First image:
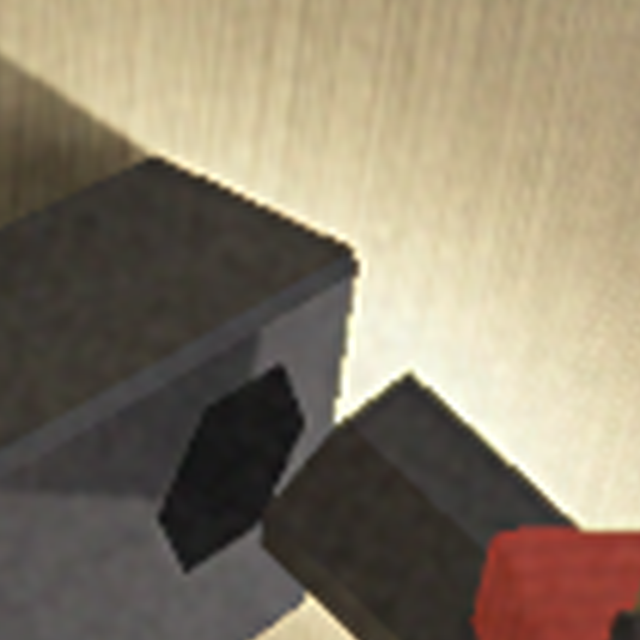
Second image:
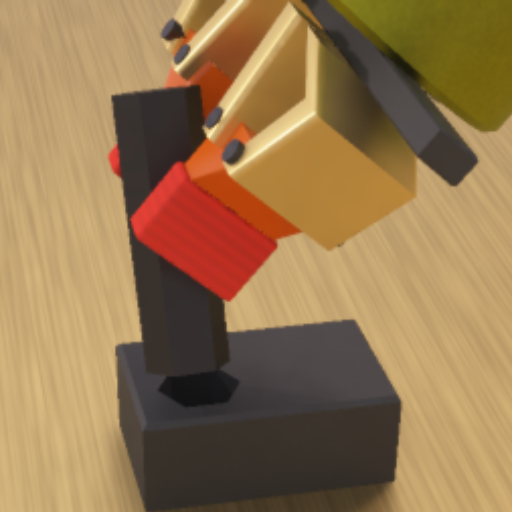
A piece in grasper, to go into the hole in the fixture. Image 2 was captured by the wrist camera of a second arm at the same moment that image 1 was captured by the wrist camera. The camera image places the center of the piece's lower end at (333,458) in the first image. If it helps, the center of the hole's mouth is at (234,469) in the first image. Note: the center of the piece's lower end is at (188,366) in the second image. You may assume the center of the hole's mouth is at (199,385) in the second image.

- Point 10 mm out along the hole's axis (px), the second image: (198,344)

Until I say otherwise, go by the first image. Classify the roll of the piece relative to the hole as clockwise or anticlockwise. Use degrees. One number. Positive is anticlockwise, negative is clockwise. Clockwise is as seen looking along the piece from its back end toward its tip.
0
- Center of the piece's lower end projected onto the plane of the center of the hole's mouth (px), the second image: (188,395)
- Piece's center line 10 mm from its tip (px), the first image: (430,550)

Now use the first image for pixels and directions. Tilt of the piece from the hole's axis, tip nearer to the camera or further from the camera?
Nearer

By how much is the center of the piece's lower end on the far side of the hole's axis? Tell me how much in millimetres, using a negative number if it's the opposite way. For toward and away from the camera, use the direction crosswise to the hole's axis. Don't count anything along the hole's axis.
0.0
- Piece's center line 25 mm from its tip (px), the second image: (174,245)
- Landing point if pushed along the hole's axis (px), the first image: (262,419)
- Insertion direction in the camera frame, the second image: [0.00, 0.77, 0.64]
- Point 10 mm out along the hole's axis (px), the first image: (337,528)

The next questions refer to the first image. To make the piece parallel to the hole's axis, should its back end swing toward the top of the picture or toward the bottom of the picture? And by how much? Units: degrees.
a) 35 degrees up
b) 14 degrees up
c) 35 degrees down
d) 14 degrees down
b

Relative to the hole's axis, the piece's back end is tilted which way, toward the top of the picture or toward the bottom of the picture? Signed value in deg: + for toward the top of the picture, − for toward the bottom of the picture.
-14

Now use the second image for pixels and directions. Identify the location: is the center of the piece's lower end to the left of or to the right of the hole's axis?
Left

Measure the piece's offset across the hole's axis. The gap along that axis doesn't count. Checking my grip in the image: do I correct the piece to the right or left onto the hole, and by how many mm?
Right, 2.2 mm
